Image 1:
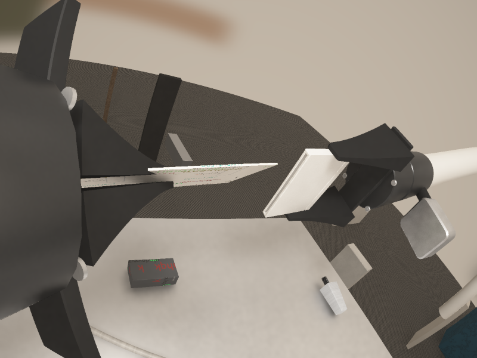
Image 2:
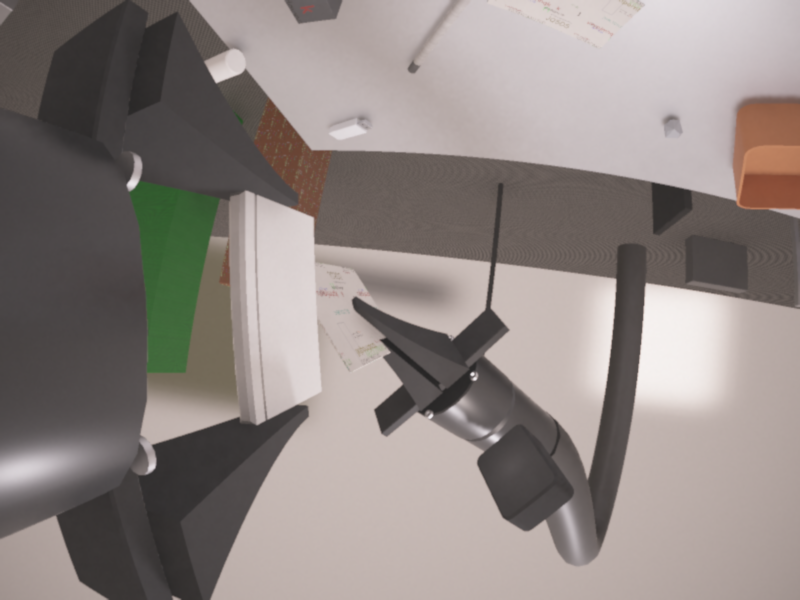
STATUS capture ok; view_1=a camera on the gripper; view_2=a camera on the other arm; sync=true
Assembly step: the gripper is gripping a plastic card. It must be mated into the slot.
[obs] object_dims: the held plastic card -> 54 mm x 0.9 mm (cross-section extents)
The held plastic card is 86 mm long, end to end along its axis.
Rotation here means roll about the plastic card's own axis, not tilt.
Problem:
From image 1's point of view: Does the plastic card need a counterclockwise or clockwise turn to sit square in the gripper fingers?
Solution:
clockwise

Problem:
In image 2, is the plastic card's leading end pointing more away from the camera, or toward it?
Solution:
toward

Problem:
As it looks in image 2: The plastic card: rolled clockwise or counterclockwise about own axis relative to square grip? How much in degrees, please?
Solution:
9° clockwise
